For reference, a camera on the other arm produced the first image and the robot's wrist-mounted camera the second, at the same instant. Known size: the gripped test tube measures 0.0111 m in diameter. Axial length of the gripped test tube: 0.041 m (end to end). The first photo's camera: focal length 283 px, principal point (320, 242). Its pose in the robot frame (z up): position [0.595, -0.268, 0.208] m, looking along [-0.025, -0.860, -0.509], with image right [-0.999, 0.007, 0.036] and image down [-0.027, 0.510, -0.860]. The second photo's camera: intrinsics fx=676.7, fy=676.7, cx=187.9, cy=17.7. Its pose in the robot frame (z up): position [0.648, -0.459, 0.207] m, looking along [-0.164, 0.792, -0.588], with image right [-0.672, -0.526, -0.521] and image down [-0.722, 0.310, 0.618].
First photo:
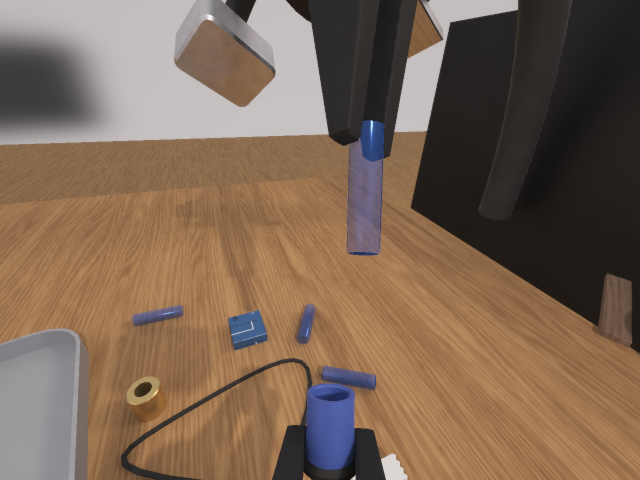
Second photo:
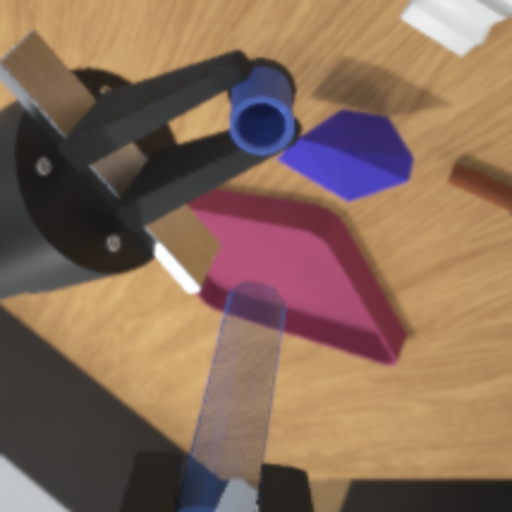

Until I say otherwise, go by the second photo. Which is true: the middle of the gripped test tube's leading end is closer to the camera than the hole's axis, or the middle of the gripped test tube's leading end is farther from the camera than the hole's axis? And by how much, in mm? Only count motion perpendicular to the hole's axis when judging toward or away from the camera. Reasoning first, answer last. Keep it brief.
The second photo: tip at (257, 300), hole at (261, 126)
The first photo: tip at (363, 253), hole at (330, 392)
Let g be the gap along the axis, d the offset away from the second photo's camera, and s the offset to the right in the second photo
s ≈ -1.1 mm
In the second photo it looks 32.9 mm out along the axis: 0.45 g + 0.89 d + 0.01 s = 32.9
In the first photo it looks 41.0 mm out along the axis: 0.93 g - 0.22 d + 0.29 s = 41.0
Solving: g = 47.5 mm, d = 13.0 mm
Answer: farther, 13.0 mm

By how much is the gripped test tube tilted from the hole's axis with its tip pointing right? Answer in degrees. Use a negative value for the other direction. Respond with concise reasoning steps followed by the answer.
Tip at (257, 300)
30 mm back along its center line: (227, 454)
If it were straight, that would be at (257, 442)
The difference has a component of 30.0 px left
At about 6.7 px/mm, that's 30.0 / 6.7 = 4.5 mm
Its rear end leans asin(4.5 / 30) = 9° that way, so its tip points right
Answer: 9

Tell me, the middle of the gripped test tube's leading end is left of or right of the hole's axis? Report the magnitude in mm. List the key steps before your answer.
Tip at (257, 300), hole at (261, 126)
Gap along the axis ≈ 47.3 mm
Pushed straight in, it lands at (257, 171)
Its miss has a component of 4.4 px left
Scale that way ≈ 3.97 px/mm
Offset = 4.4 / 3.97 = 1.1 mm
Answer: left, 1.1 mm

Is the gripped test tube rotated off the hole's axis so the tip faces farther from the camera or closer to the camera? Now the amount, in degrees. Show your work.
If it were straight, the gripped test tube would be seen about 40° from end-on
It's seen about 47° from end-on
Its rear end leans 47 - 40 = 7° farther from the camera, so its tip points closer to the camera
Answer: closer, 7°
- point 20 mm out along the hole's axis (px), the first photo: (332, 332)
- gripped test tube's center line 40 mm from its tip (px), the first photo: (366, 129)
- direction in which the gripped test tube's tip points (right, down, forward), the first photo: [-0.02, 1.00, 0.07]
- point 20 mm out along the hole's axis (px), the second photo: (262, 167)
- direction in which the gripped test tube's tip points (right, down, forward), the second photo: [0.24, -0.41, 0.88]
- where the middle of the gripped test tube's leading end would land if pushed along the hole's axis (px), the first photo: (362, 404)

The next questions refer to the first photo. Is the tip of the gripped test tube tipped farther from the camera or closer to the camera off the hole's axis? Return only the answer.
farther
